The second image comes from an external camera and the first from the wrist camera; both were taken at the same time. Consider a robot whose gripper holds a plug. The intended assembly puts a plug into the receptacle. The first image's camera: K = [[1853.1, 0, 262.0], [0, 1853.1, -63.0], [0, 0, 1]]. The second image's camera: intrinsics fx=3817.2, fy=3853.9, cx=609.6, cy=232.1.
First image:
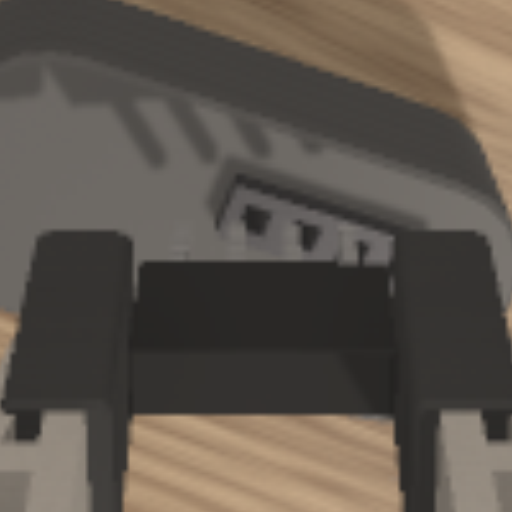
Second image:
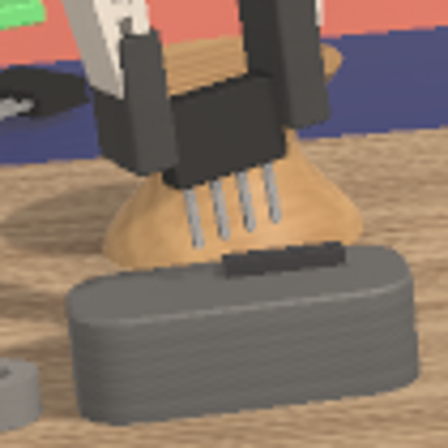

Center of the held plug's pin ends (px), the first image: [264, 231]
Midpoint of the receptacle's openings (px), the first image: [328, 244]
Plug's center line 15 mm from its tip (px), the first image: [263, 313]
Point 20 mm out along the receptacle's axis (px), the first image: [352, 359]
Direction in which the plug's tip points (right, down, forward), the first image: [0.01, -0.32, 0.95]
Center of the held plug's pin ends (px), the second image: [238, 234]
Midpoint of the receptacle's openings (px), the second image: [282, 251]
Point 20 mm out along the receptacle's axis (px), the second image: [272, 139]
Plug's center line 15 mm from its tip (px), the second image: [223, 150]
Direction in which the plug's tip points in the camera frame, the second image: [0.14, 0.94, 0.32]
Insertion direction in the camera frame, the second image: [0.06, 0.95, 0.30]
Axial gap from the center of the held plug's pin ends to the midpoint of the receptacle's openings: 3.7 mm
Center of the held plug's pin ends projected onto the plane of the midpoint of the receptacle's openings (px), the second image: [240, 255]
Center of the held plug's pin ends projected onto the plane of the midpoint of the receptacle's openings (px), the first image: [262, 212]
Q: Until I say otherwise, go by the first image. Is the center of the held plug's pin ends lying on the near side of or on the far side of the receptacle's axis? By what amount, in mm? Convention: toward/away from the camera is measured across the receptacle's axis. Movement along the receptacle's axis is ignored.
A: 4.7 mm to the near side
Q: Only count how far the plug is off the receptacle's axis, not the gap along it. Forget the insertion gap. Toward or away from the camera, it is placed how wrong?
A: Too much toward the camera
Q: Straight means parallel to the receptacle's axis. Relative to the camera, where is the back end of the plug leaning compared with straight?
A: Toward the camera
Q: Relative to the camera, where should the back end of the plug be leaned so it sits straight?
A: Away from the camera
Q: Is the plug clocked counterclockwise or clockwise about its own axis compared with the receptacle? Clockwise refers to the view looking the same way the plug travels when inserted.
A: Counterclockwise
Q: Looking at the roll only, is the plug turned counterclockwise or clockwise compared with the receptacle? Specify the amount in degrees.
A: 21.8° counterclockwise
